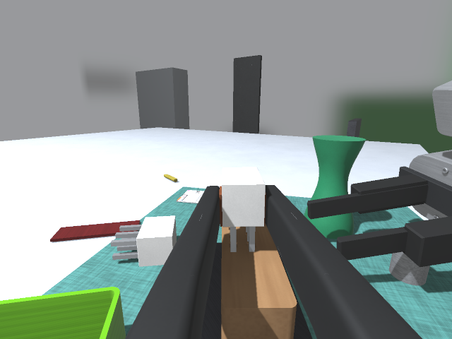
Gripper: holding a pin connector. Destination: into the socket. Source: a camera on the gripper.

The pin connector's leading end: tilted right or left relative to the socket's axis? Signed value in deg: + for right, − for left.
1

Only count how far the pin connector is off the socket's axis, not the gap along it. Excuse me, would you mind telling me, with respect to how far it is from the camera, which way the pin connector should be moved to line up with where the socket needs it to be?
Farther from the camera

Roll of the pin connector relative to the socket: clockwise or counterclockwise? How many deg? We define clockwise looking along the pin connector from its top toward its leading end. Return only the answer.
0°

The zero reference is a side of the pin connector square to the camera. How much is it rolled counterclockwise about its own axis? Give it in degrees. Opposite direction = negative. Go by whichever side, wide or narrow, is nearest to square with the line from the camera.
4

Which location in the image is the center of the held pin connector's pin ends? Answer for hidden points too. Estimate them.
(241, 240)

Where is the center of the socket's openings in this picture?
(241, 235)

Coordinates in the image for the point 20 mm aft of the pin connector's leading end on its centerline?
(241, 214)

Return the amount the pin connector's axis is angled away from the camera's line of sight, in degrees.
58

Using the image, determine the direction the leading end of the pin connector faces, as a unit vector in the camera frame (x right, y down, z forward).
[0.02, 0.96, 0.28]

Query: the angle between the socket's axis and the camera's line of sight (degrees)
60

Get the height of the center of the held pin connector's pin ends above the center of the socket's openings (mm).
0.6

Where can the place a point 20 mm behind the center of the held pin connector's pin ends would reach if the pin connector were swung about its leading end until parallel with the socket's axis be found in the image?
(241, 213)

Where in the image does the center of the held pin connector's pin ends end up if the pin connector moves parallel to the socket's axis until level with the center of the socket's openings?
(241, 240)
